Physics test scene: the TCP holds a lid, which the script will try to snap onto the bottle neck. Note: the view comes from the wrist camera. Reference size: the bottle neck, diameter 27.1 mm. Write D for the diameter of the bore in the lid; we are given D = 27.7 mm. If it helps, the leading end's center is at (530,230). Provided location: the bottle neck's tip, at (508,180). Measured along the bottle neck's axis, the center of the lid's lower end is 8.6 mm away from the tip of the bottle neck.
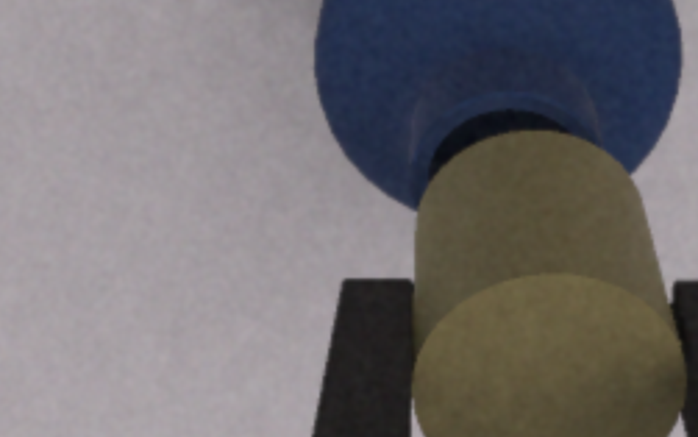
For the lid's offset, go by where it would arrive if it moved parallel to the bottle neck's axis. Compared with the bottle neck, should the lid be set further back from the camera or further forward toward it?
Further forward
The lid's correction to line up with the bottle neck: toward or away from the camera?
Toward
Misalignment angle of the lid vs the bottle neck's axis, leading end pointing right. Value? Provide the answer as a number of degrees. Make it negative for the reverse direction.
0
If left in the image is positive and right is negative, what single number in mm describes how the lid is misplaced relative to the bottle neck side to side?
-2.3 mm
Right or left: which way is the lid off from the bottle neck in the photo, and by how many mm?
Right, 2.3 mm
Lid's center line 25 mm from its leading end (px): (545,360)
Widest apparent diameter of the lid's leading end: 231 px
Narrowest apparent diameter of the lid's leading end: 196 px
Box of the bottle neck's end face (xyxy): [413, 96, 603, 260]
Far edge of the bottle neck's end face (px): (516,260)
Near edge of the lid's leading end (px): (521,130)
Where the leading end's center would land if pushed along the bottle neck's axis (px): (526,193)
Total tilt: 0°
